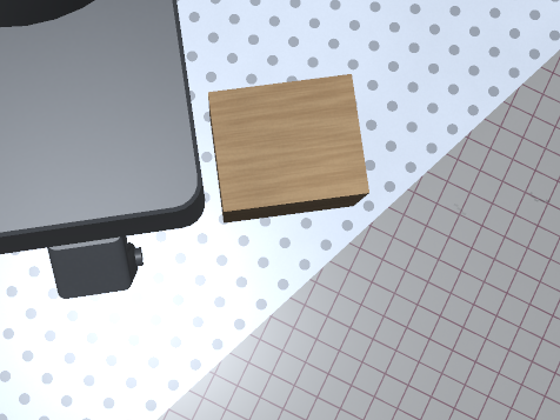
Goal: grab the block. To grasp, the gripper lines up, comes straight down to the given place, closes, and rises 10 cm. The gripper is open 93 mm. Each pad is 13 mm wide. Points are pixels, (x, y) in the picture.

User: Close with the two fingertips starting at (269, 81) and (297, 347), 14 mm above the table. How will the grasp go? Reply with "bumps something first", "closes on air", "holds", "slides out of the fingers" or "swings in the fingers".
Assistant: holds
